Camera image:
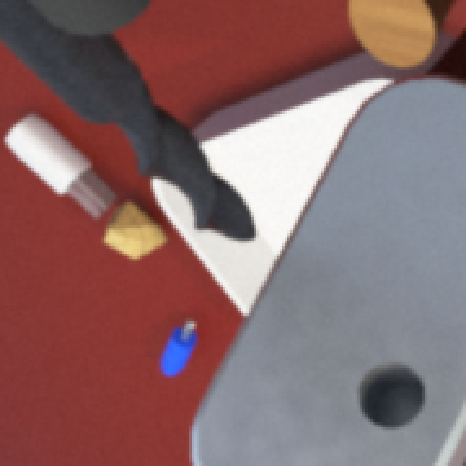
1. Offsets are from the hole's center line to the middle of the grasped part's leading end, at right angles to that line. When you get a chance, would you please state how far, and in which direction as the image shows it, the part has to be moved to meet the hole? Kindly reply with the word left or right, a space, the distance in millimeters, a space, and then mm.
right 21 mm
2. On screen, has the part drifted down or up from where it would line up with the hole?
Up
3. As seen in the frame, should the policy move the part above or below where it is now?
Below
